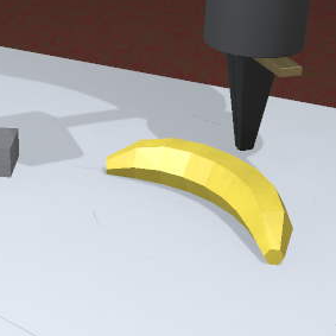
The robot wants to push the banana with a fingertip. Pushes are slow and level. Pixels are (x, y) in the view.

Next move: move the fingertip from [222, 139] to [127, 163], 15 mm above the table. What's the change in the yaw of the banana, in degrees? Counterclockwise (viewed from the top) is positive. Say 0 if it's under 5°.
23
